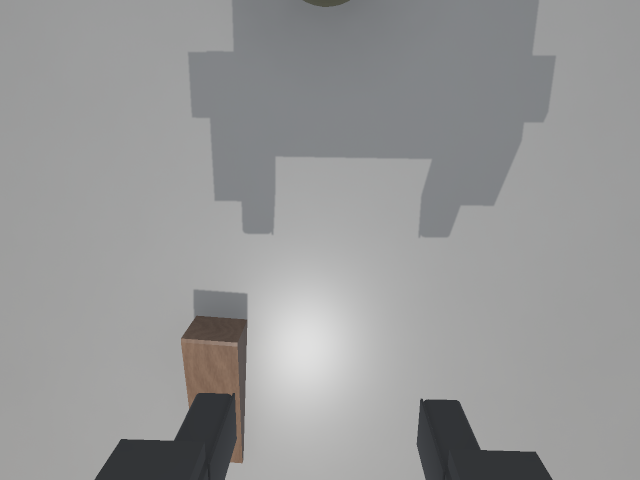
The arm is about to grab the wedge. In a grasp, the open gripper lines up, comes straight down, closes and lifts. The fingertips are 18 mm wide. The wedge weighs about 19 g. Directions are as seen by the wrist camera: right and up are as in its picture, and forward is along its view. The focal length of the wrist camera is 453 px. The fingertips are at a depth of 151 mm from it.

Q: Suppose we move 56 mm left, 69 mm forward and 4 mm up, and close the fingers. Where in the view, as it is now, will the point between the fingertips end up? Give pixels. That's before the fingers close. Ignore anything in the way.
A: (210, 355)

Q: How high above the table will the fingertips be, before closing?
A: 15 mm

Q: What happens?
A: It's held firmly, and lifts cleanly.
